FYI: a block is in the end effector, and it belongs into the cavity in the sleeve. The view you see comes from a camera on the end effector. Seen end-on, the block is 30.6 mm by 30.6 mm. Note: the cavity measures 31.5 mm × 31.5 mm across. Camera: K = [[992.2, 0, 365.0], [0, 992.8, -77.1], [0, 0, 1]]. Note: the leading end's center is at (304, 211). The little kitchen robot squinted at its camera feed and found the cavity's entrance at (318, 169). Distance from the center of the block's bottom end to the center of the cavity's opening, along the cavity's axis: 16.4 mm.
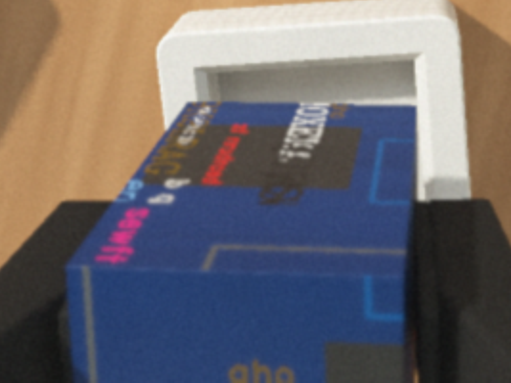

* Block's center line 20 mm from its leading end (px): (279, 290)
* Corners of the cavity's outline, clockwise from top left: (204, 76), (414, 62), (429, 260), (226, 271)
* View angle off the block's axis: 27°
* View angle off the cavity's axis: 24°
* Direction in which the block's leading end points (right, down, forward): [0.08, -0.17, 0.98]
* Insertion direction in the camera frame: [0.04, -0.17, 0.98]
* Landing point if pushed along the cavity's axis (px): (315, 161)
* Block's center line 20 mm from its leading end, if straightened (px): (286, 290)

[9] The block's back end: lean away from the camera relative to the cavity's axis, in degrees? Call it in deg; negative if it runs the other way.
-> 1

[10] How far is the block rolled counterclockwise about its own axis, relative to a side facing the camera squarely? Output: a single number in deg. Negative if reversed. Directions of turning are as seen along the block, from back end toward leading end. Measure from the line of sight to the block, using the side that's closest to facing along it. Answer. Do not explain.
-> 17

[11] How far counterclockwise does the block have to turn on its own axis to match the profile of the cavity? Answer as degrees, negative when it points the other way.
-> 4

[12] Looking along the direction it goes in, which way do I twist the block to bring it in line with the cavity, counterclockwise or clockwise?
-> Twist it 4° counterclockwise.

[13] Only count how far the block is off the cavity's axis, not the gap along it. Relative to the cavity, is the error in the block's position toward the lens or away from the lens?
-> Toward the lens

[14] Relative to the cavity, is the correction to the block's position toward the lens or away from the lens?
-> Away from the lens
